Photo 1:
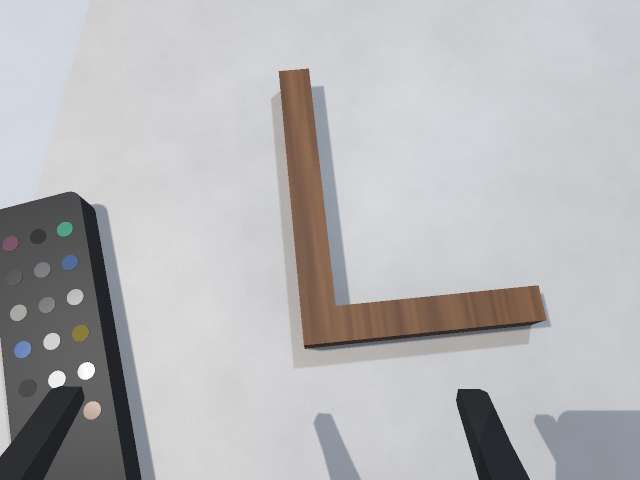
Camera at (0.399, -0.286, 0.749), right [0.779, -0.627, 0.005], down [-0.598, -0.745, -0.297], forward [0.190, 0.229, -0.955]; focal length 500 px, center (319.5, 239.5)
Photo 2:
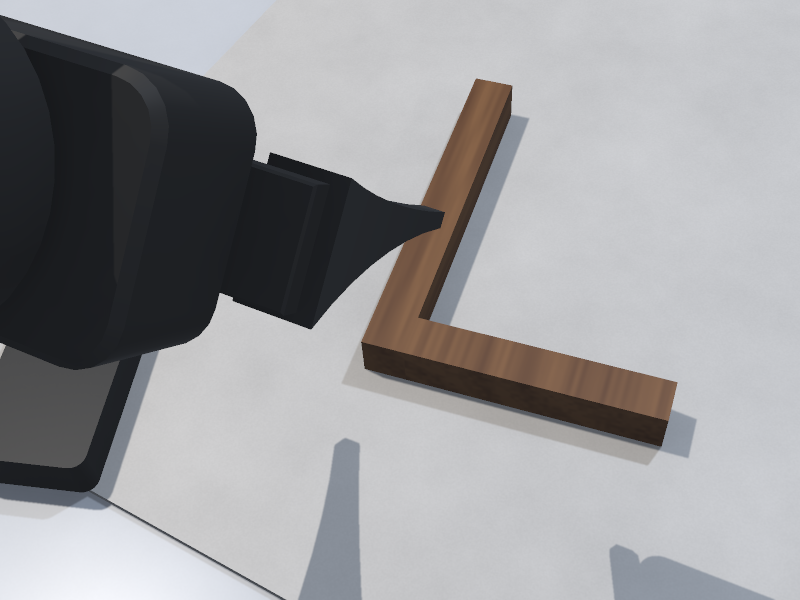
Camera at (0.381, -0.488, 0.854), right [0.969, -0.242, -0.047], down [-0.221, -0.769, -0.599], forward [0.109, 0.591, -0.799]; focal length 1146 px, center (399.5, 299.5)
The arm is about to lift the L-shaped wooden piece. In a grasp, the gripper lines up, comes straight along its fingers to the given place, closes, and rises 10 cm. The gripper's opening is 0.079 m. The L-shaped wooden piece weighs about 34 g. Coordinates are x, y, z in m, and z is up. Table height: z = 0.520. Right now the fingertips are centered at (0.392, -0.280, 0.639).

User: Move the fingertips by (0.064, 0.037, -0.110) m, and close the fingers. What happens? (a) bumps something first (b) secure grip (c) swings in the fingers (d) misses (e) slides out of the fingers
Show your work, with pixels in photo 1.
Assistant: Open fingertips: (267, 238) and (437, 239)
Their height above the table: 0.009 m
Way in: clear.
The fingers overlap it by 0.013 m from their tips.
Width at the pads: 0.015 m
Once gripped, the pads press on it about 5° from head-on.
Weight: about 34 g
Center of mass: (356, 244)
The pads can hold that.
Answer: b

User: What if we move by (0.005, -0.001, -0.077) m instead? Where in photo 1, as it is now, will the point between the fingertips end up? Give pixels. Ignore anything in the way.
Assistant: (302, 388)

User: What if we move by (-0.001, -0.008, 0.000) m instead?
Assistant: (291, 427)

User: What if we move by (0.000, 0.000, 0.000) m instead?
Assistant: (270, 393)

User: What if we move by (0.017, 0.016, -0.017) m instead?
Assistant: (292, 297)

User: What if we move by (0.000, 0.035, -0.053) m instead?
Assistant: (220, 307)
